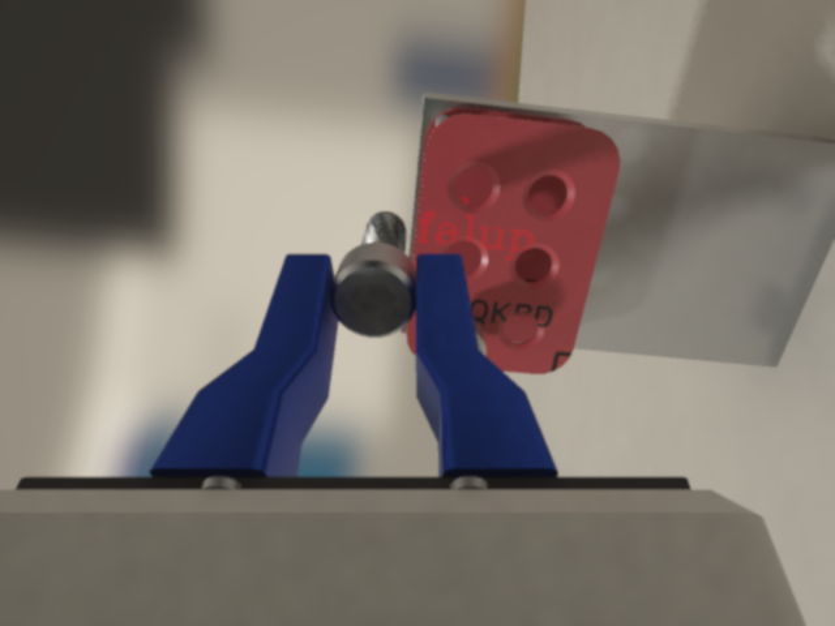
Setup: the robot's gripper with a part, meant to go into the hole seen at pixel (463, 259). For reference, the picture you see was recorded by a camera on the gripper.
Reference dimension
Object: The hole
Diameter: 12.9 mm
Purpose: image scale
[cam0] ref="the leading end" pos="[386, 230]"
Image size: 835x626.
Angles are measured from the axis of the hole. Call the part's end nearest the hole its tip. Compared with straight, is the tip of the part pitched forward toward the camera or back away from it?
The tip is pitched forward toward the camera.

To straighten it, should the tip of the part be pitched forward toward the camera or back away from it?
The tip should be pitched back away from the camera.

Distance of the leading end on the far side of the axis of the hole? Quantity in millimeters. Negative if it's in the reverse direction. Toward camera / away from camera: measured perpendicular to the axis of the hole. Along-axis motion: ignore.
-18

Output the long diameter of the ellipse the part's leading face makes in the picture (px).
40 px

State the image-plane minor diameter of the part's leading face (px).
37 px

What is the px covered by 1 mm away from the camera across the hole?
2.8

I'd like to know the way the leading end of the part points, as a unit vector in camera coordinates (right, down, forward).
[0.00, -0.46, 0.89]

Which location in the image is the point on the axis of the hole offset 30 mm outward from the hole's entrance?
[470, 294]

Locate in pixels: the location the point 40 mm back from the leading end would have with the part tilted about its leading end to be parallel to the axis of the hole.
[375, 281]

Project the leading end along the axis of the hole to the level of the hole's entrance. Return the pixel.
[390, 210]
